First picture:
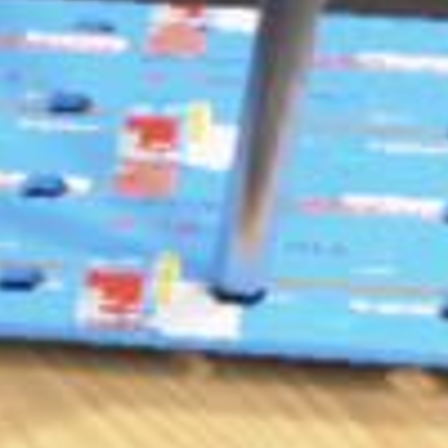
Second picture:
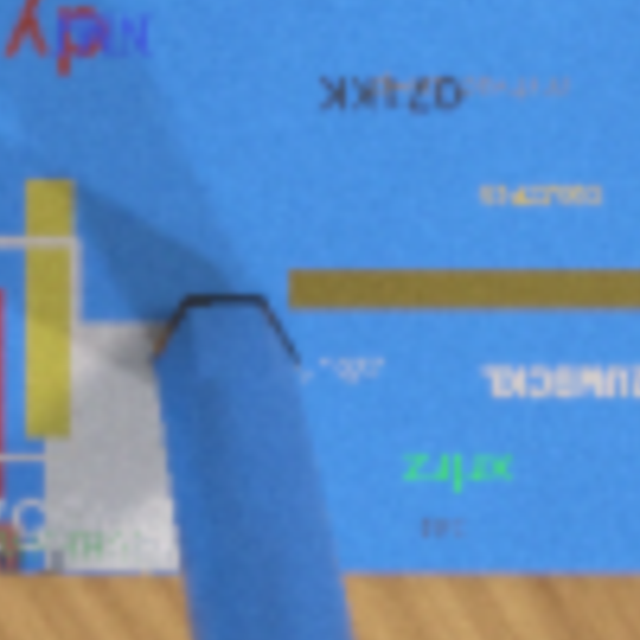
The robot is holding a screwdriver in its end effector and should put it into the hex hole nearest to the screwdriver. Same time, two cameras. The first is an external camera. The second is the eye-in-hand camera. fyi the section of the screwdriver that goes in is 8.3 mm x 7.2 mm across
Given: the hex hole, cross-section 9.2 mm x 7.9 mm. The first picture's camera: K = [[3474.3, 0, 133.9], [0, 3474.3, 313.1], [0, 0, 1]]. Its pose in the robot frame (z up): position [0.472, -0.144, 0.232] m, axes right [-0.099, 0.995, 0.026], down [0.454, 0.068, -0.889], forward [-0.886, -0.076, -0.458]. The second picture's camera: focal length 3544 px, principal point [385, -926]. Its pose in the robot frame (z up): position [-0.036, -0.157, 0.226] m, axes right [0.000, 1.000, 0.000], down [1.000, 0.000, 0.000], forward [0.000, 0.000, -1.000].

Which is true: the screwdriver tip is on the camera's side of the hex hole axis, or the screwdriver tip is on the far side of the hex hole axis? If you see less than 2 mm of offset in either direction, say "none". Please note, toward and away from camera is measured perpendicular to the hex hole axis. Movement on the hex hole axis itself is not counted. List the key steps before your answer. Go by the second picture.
The second picture: tip at [223, 358], hex hole at [224, 359]
The first picture: tip at [238, 280], hex hole at [237, 293]
Let g be the gap along the axis, d the offset away from the second picture's camera, and s the offset to the right in the second picture
s ≈ -0.1 mm
In the second picture it looks 0.0 mm out along the axis: 0.34 g + 0.94 d = 0.0
In the first picture it looks 1.8 mm out along the axis: 0.89 g - 0.44 d - 0.08 s = 1.8
Solving: g = 1.7 mm, d = -0.6 mm
So: none

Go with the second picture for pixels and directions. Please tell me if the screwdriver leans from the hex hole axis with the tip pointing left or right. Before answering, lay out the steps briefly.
Tip at [223, 358]
20 mm back along its center line: [253, 531]
If it were straight, that would be at [206, 493]
The difference has a component of 51.6 px right
At about 18.53 px/mm, that's 51.6 / 18.53 = 2.8 mm
Its rear end leans asin(2.8 / 20) = 8° that way, so its tip points left
So: left

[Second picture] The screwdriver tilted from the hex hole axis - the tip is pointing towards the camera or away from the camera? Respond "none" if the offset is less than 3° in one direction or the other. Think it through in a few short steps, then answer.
Tip at [223, 358]
20 mm back along its center line: [253, 531]
If it were straight, that would be at [206, 493]
The difference has a component of 34.6 px away from the camera
At about 18.53 px/mm, that's 34.6 / 18.53 = 1.9 mm
Its rear end leans asin(1.9 / 20) = 5° that way, so its tip points towards the camera
So: towards
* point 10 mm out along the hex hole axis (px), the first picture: [240, 228]
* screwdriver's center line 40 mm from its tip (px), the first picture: [286, 31]
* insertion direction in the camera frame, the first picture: [-0.03, 0.89, 0.46]
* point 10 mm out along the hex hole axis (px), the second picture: [216, 422]
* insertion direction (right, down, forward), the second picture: [0.00, 0.00, 1.00]
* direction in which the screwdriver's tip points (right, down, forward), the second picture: [-0.13, -0.11, 0.99]
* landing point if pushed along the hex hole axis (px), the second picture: [224, 348]
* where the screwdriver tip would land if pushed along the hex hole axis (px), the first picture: [238, 291]
